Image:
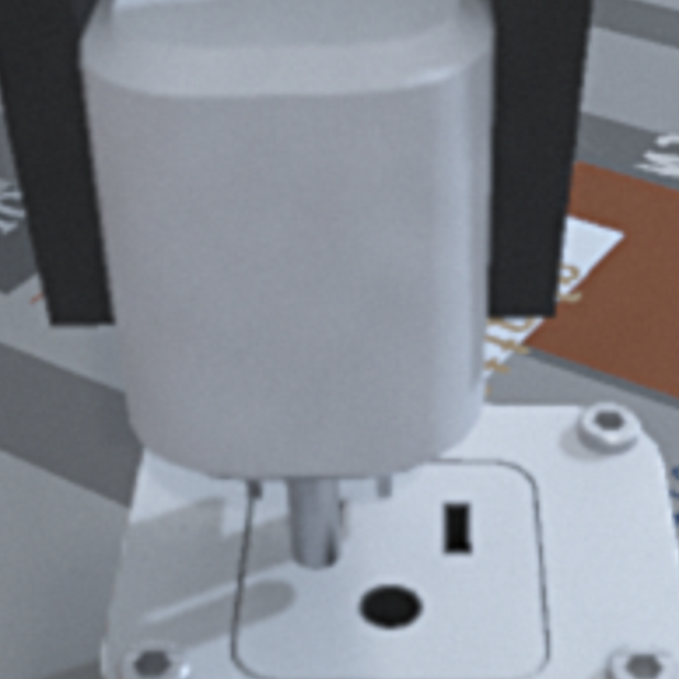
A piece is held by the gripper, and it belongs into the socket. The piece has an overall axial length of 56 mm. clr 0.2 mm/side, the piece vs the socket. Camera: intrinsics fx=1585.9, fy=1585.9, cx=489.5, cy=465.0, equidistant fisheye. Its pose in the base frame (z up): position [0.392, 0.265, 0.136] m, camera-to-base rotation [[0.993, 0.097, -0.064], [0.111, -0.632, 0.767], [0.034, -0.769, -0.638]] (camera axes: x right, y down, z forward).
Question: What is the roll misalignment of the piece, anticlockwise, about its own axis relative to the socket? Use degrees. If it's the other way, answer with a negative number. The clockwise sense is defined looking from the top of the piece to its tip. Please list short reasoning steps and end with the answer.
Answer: Across its tip, its midline runs from (246, 515) to (392, 513)
Matched to the socket, that would run from (246, 515) to (392, 514)
So it's rolled about 1° anticlockwise
Answer: 1

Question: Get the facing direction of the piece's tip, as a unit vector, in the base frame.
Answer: [0.01, 0.00, -1.00]

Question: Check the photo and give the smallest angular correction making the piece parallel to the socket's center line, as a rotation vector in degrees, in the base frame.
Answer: [0, 1, 0]

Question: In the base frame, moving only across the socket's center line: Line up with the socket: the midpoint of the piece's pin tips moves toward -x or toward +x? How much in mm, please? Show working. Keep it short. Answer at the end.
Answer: Move to the right ≈ 6.8 mm, along [0.98, 0.19, 0.00]
Move away from the viewer ≈ -4.1 mm, along [-0.19, 0.98, 0.00]
x: 6.8 × 0.98 + -4.1 × -0.19 = 7.4 mm
Answer: +x, 7.4 mm

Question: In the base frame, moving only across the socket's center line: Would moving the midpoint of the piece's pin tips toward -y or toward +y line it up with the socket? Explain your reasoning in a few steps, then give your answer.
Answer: Move to the right ≈ 6.8 mm, along [0.98, 0.19, 0.00]
Move away from the viewer ≈ -4.1 mm, along [-0.19, 0.98, 0.00]
y: 6.8 × 0.19 + -4.1 × 0.98 = -2.7 mm
Answer: -y

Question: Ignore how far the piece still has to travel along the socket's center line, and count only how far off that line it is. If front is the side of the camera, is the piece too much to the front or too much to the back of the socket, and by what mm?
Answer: Too much to the back, 4.1 mm.

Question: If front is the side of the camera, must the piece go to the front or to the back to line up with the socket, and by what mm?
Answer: To the front, 4.1 mm.
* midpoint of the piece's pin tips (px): (319, 514)
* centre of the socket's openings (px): (391, 563)
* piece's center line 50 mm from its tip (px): (293, 35)
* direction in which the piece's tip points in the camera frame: [-0.02, 0.77, 0.64]
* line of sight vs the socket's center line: 47°
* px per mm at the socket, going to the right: 10.4
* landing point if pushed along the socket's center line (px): (320, 536)
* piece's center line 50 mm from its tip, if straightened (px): (301, 35)
